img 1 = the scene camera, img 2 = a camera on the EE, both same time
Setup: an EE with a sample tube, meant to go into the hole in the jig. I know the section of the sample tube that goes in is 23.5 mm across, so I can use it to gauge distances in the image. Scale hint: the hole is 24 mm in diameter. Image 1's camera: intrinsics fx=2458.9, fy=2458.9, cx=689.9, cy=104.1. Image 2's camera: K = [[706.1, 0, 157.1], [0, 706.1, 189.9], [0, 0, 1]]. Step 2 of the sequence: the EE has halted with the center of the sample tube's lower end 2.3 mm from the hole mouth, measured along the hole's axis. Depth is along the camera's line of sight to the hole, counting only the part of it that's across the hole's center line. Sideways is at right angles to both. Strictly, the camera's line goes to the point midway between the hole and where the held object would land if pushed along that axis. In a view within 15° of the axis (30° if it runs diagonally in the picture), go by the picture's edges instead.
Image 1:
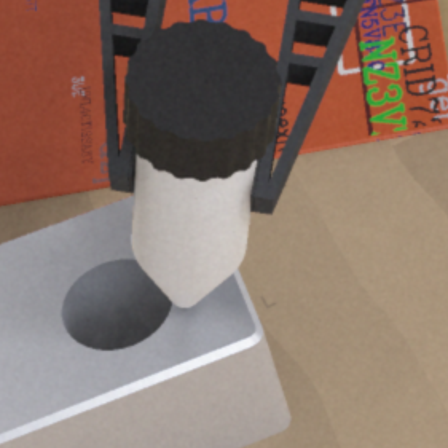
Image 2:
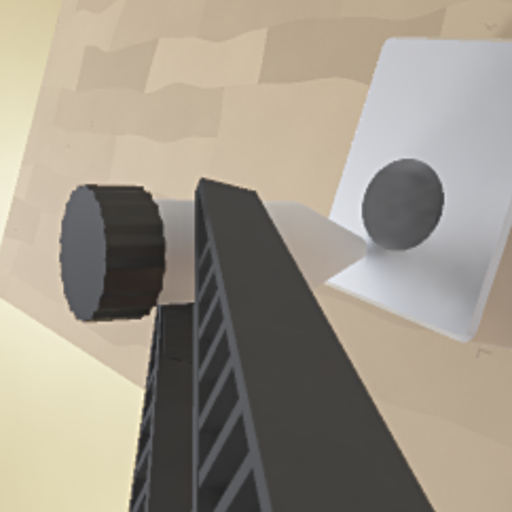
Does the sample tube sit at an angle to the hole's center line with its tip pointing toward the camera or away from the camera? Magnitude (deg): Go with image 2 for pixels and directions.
toward, 8 degrees
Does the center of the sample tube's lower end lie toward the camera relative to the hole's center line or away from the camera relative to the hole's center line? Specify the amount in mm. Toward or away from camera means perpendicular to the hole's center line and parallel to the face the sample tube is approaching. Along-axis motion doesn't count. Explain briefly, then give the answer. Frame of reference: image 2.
Image 2: tip at (359, 247), hole at (400, 204)
Image 1: tip at (184, 296), hole at (117, 304)
Let g be the gap along the axis, d the offset away from image 2's camera, and s the offset downward in image 2
s ≈ 13.7 mm
In image 2 it looks 5.9 mm out along the axis: 0.6 g + 0.8 d - 0.05 s = 5.9
In image 1 it looks -3.7 mm out along the axis: 0.61 g - 0.79 d - 0.01 s = -3.7
Solving: g = 2.4 mm, d = 6.4 mm
So: away, 6.4 mm
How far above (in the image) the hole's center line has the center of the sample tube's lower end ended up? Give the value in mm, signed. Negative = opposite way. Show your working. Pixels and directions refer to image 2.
Tip at (359, 247), hole at (400, 204)
Gap along the axis ≈ 2.3 mm
Pushed straight in, it lands at (364, 249)
Its miss has a component of 53.1 px down in the image
Scale that way ≈ 3.88 px/mm
Offset = 53.1 / 3.88 = 13.7 mm
So: -13.7
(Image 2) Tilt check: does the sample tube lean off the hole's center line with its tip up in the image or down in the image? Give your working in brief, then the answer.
Tip at (359, 247)
50 mm back along its center line: (190, 250)
If it were straight, that would be at (215, 210)
The difference has a component of 48.3 px down in the image
At about 4.44 px/mm, that's 48.3 / 4.44 = 10.9 mm
Its rear end leans asin(10.9 / 50) = 13° that way, so its tip points up in the image
So: up
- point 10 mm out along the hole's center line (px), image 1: (106, 277)
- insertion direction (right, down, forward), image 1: [0.05, 0.63, 0.77]
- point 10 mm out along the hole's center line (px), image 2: (376, 196)
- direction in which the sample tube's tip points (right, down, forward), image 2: [0.90, 0.02, 0.44]
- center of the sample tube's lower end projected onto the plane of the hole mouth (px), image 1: (186, 302)
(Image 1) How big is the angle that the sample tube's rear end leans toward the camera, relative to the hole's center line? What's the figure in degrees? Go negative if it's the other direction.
7
